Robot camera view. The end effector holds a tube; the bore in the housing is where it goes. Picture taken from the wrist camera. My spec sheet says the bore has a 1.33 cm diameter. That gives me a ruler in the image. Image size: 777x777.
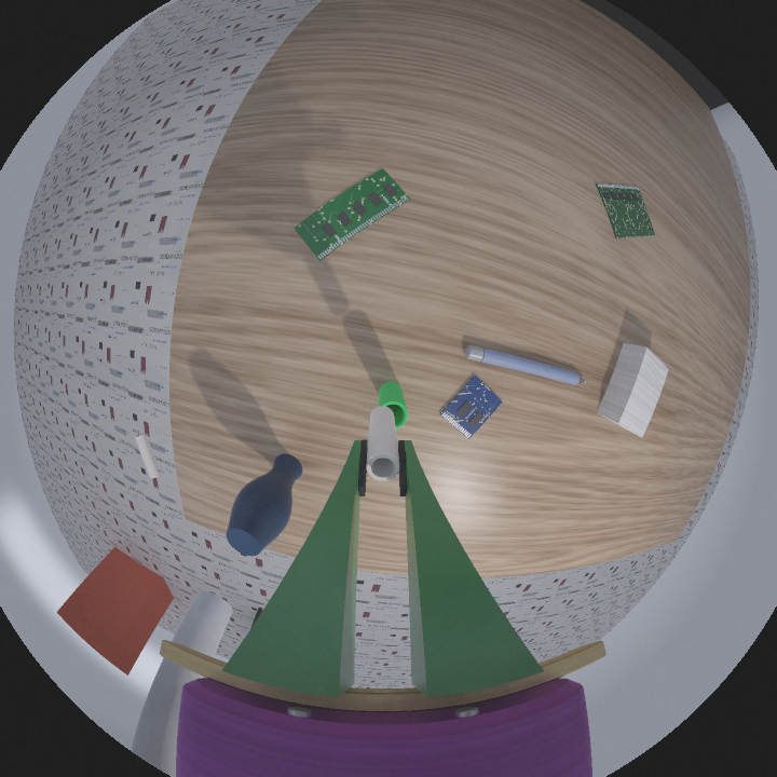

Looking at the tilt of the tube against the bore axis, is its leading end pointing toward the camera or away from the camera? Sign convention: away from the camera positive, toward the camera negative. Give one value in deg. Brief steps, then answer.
If it were straight, the tube would be seen about 19° from end-on
It's seen about 23° from end-on
Its rear end leans 23 - 19 = 4° away from the camera, so its leading end points toward the camera
=> -4

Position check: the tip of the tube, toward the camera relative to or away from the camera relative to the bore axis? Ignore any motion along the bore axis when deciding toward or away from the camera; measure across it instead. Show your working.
Leading end at (382, 417), bore at (392, 415)
Gap along the axis ≈ 9.1 mm
Pushed straight in, it lands at (382, 411)
Its miss has a component of 4.0 px toward the camera
Scale that way ≈ 1.64 px/mm
Offset = 4.0 / 1.64 = 2.4 mm
=> Toward

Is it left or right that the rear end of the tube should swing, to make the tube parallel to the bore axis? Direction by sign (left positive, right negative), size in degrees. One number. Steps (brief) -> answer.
Leading end at (382, 417)
50 mm back along its center line: (383, 467)
If it were straight, that would be at (381, 460)
The difference has a component of 1.1 px right
At about 2.63 px/mm, that's 1.1 / 2.63 = 0.4 mm
Its rear end leans asin(0.4 / 50) = 0° that way
=> 0

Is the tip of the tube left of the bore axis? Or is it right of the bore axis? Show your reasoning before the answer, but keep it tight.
Leading end at (382, 417), bore at (392, 415)
Gap along the axis ≈ 9.1 mm
Pushed straight in, it lands at (382, 411)
Its miss has a component of 10.4 px left
Scale that way ≈ 1.73 px/mm
Offset = 10.4 / 1.73 = 6.0 mm
=> Left
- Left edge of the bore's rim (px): (381, 415)
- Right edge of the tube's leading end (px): (394, 416)
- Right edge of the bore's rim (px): (404, 414)
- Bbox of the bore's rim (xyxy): [381, 404, 404, 426]
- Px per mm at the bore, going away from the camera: 1.6
